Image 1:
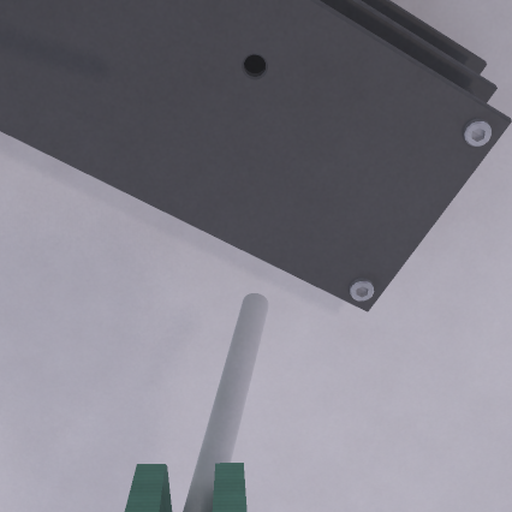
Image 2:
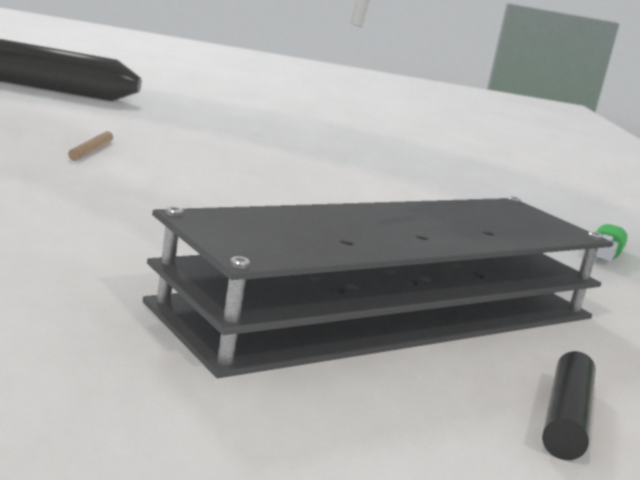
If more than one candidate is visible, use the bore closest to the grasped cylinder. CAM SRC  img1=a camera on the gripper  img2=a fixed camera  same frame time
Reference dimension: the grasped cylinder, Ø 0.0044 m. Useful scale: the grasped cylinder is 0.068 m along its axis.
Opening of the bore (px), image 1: [254, 66]
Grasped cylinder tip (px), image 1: [255, 303]
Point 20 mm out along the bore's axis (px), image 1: [254, 106]
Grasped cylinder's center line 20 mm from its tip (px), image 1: [237, 374]
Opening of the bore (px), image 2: [347, 242]
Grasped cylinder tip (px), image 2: [355, 25]
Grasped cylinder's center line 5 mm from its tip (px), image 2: [360, 10]
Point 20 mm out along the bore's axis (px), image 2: [357, 187]
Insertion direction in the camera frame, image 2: [-0.17, 0.93, 0.32]
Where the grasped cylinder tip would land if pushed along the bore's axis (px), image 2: [318, 233]
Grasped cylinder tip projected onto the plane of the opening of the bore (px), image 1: [256, 116]

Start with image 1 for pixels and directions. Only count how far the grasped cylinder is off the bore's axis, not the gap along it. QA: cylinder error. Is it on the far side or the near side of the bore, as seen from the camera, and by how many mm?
Far side, 10.8 mm

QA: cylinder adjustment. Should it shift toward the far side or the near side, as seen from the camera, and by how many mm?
Near side, 10.8 mm

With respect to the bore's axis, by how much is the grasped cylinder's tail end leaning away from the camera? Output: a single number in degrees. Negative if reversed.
-2

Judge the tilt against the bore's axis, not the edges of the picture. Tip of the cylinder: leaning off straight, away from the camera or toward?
Away

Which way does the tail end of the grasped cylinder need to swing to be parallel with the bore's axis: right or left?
Right

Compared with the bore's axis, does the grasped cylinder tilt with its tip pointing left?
No

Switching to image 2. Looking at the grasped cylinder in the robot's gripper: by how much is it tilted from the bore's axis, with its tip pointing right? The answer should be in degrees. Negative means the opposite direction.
-5

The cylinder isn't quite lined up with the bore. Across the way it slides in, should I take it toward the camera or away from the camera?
toward
